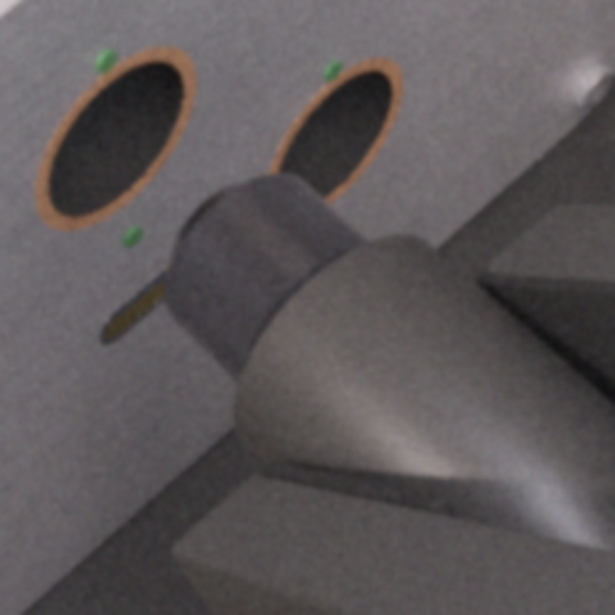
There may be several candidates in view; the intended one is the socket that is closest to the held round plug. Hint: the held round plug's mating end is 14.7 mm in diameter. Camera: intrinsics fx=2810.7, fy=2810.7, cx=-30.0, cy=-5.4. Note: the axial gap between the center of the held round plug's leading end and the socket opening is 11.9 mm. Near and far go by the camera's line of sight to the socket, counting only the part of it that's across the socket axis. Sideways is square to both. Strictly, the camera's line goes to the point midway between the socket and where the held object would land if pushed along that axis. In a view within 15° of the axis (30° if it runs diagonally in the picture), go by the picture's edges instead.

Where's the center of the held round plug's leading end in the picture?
(220, 233)

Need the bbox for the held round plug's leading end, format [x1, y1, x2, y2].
[168, 179, 272, 286]

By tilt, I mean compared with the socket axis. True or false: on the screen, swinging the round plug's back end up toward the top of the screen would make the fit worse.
False

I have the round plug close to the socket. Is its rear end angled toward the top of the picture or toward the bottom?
Bottom

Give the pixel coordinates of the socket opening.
(116, 139)

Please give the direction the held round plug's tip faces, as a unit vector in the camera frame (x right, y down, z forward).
[-0.58, -0.54, 0.61]

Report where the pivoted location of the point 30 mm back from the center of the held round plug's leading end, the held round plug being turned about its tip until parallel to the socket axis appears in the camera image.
(514, 470)

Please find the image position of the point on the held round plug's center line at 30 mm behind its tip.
(486, 483)

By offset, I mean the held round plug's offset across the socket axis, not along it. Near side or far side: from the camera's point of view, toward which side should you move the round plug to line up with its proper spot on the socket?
Near side

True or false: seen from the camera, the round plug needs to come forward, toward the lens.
True

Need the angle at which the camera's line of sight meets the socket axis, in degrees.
61°

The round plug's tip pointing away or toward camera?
away

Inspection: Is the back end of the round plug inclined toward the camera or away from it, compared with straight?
The back end is inclined 5° toward the camera.

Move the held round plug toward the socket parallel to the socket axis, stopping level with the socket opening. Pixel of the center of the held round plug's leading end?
(115, 149)
